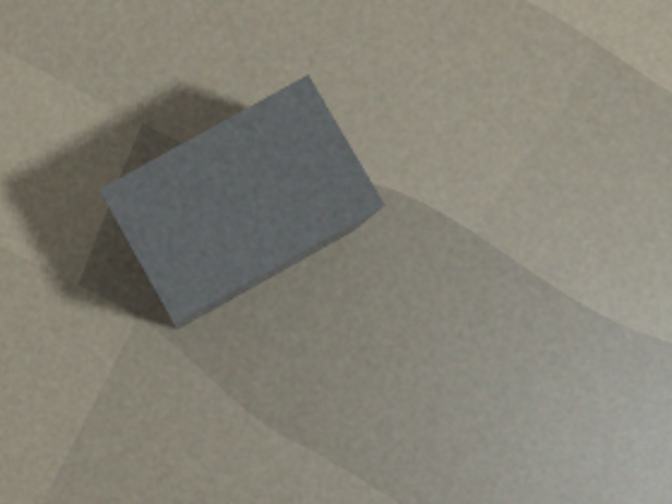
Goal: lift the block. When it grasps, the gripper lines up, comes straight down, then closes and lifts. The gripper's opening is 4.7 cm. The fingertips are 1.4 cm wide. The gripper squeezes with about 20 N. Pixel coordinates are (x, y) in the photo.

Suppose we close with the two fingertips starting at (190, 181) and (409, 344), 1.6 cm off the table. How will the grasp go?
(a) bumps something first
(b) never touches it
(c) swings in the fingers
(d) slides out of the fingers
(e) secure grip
a
